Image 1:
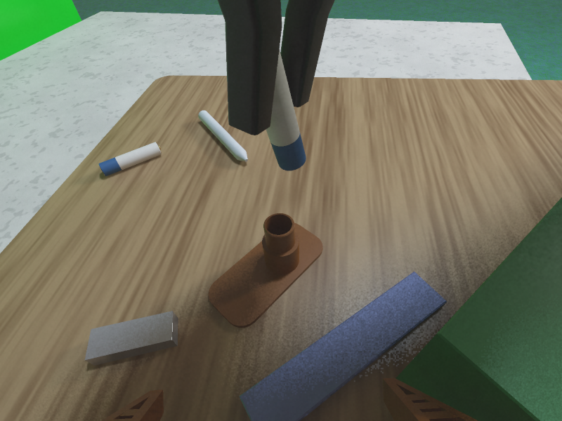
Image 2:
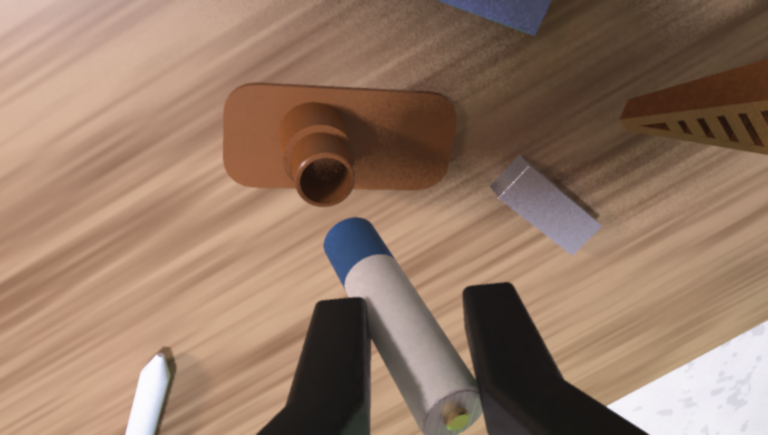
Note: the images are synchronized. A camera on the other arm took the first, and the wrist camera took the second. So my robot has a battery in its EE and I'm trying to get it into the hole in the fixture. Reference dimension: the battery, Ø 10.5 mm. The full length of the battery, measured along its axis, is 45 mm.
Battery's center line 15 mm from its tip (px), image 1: (282, 129)
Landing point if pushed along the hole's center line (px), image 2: (322, 149)
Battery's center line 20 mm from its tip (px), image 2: (389, 306)
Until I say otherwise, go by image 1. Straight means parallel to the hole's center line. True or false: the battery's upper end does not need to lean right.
false
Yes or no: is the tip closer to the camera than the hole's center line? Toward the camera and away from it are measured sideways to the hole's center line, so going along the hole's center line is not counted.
Yes
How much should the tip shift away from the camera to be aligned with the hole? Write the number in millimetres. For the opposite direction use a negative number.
5
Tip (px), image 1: (292, 160)
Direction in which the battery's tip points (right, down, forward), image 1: [0.24, 0.57, 0.78]
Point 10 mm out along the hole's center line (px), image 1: (277, 210)
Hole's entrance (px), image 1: (278, 224)
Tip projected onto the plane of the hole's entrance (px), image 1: (294, 231)
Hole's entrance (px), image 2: (325, 181)
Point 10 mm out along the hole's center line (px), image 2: (330, 199)
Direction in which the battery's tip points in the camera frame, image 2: [-0.38, -0.54, 0.75]
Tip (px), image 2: (349, 239)
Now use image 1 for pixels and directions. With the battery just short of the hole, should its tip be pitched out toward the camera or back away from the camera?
Out toward the camera
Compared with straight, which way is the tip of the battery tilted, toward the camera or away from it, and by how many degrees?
Away from the camera, 5°
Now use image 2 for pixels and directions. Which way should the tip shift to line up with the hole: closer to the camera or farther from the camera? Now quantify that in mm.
9 mm farther
